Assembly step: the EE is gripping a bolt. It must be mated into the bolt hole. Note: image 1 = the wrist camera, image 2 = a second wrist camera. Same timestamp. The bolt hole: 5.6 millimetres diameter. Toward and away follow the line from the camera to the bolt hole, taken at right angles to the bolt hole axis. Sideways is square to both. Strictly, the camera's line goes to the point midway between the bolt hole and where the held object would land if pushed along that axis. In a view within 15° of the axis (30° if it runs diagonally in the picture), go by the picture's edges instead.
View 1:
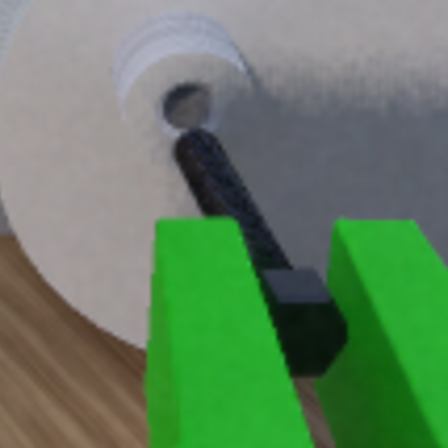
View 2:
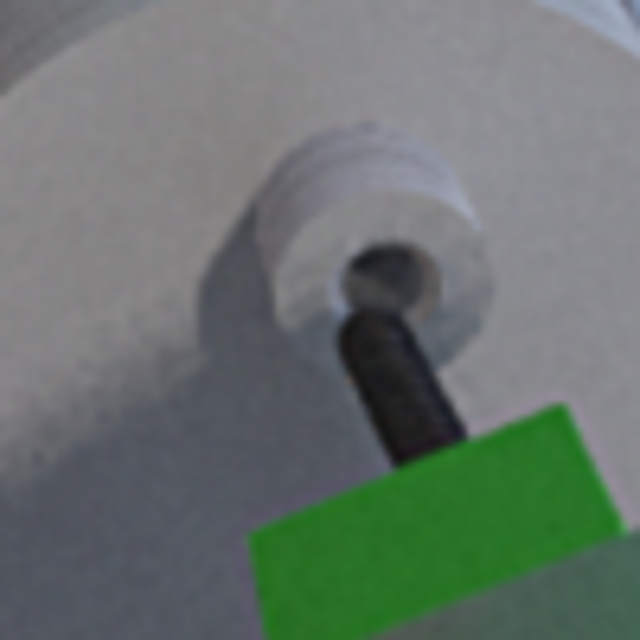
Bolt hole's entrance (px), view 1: (189, 111)
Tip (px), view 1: (195, 148)
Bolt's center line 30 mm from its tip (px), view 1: (276, 294)
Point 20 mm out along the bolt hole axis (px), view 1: (221, 207)
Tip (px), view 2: (370, 335)
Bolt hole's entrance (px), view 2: (385, 289)
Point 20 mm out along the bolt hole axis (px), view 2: (443, 445)
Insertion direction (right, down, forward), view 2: [0.00, -0.37, 0.93]
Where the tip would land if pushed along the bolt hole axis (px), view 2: (358, 300)
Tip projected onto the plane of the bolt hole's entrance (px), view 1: (188, 127)
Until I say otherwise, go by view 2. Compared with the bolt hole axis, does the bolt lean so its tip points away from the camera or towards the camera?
Towards
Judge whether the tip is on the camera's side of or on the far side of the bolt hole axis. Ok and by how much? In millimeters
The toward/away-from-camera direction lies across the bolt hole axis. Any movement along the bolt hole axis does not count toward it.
0 mm
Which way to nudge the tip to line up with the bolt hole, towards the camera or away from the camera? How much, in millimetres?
0 mm
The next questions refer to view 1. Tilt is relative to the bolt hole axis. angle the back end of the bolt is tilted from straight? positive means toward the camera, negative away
+2°
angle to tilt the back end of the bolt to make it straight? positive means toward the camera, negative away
-2°
